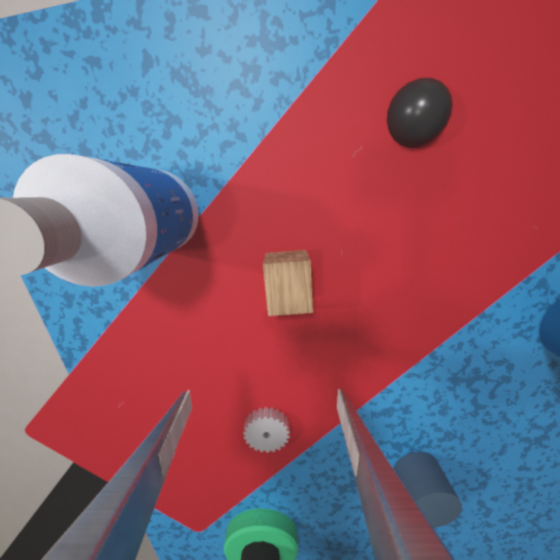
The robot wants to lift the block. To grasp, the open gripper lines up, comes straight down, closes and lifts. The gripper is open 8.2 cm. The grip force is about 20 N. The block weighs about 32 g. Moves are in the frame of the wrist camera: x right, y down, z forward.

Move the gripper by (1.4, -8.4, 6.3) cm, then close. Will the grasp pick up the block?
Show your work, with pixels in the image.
Open fingertips: (234, 258) and (338, 257)
Their height above the table: 1.9 cm
Way in: clear.
The fingers overlap it by 1.8 cm from their tips.
Width at the pads: 3.4 cm
Once gripped, the pads press on it head-on.
Weight: about 32 g
Center of mass: (288, 281), 1.9 cm horizontally from the middle of where it's gripped
The pads can hold that.
Answer: Yes

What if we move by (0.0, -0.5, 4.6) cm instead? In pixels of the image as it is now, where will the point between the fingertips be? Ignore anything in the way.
(267, 364)

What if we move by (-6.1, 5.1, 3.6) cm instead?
(179, 450)
